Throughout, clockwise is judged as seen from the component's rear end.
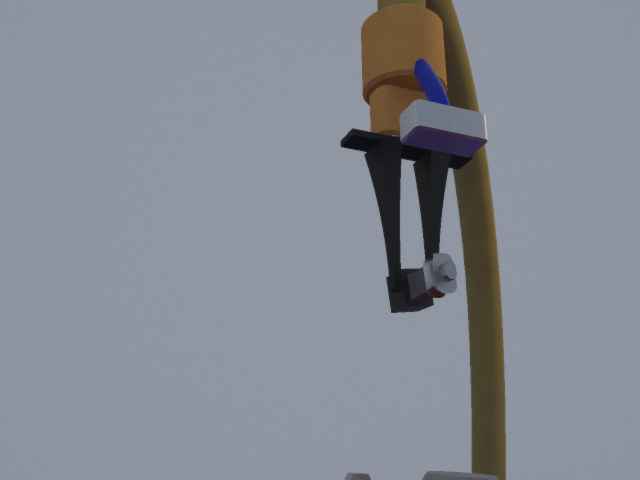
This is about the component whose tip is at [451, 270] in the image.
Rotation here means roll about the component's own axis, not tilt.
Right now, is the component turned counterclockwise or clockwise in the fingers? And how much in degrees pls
Clockwise, 9 degrees
